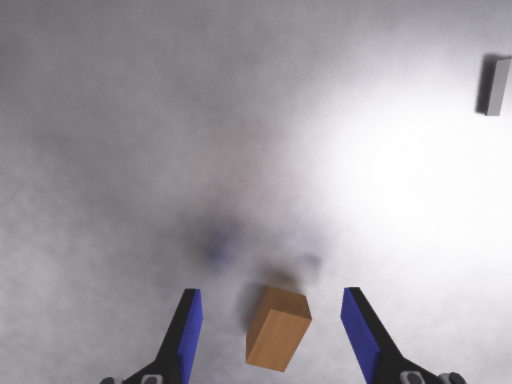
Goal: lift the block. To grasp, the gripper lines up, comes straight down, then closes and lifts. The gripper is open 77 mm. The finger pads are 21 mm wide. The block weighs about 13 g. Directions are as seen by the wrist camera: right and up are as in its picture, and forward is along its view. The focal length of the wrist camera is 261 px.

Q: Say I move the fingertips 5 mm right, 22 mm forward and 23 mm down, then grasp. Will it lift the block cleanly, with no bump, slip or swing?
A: Yes

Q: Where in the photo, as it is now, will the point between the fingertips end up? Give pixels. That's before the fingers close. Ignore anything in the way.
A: (277, 324)

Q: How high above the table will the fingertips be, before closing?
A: 7 mm
